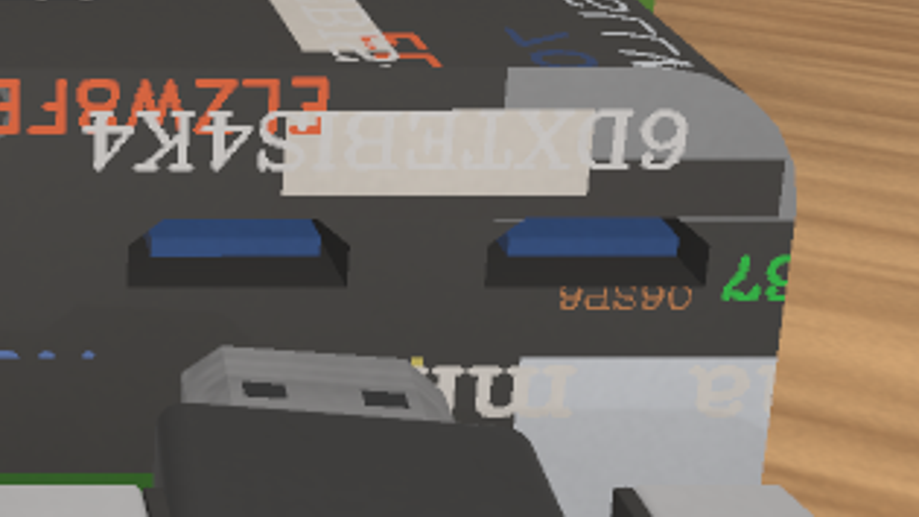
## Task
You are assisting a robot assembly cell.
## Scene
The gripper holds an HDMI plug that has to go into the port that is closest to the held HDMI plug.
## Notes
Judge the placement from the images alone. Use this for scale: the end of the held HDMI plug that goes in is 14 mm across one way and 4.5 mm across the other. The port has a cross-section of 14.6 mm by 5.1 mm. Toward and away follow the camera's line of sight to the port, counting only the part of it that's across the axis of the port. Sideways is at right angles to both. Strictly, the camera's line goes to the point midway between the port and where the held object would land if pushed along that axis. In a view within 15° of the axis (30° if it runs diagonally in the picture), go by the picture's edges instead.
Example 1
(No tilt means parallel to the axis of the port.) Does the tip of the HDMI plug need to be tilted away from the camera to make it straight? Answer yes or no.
no
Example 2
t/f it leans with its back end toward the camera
true
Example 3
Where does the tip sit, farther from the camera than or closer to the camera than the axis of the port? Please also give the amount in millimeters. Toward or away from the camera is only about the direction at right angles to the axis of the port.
closer, 3.0 mm
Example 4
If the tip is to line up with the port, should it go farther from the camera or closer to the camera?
farther
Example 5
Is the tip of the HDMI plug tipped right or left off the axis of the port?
right
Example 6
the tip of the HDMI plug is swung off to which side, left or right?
right
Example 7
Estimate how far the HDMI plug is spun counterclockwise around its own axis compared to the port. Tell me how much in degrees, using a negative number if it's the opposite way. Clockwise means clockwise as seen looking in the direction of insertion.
0.0
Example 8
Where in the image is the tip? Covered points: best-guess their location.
[310, 387]
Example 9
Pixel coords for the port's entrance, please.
[238, 253]
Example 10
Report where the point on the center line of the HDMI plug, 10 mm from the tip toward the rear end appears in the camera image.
[340, 502]
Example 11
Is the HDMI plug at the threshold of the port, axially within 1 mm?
no
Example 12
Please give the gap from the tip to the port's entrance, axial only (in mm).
18.7 mm
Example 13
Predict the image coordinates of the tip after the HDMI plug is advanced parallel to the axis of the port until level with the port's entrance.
[230, 212]
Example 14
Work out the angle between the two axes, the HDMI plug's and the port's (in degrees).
7.7°
